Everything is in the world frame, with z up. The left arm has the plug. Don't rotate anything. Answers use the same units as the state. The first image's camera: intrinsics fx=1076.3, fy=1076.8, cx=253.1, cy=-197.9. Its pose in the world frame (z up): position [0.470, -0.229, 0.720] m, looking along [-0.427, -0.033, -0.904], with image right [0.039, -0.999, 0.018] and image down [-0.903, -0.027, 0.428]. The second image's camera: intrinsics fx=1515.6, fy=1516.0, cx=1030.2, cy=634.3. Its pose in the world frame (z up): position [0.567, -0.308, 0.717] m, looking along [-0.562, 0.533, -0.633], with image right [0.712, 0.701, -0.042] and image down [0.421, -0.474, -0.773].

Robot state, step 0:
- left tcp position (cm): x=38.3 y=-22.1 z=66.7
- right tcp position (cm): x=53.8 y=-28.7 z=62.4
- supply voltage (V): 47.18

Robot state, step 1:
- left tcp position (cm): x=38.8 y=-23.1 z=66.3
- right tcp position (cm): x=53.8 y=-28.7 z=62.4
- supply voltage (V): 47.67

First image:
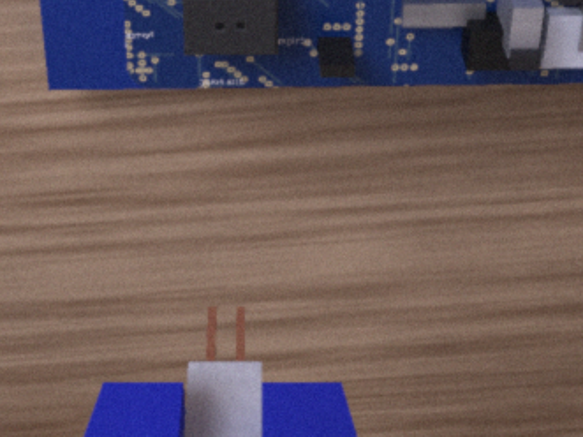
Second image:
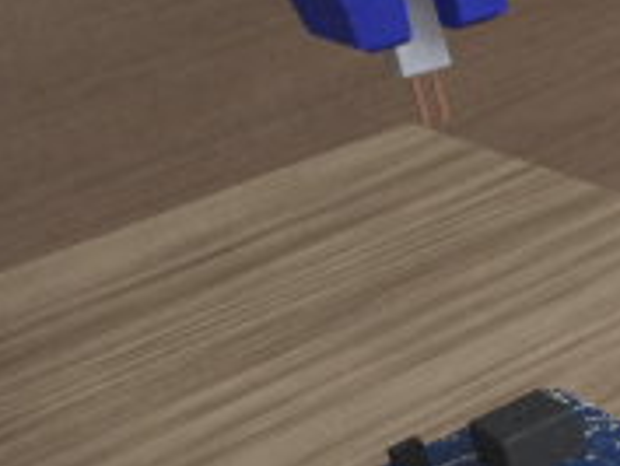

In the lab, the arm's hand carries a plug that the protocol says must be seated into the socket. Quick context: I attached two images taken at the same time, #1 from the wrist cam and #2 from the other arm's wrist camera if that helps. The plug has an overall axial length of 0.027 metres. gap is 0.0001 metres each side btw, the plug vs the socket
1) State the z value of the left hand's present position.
66.3

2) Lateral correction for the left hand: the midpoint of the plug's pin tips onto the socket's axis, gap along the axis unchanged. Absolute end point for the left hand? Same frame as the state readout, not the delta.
x=38.8 y=-23.1 z=66.3

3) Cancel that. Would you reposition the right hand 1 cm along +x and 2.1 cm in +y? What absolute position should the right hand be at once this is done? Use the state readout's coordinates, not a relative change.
x=54.8 y=-26.6 z=62.4
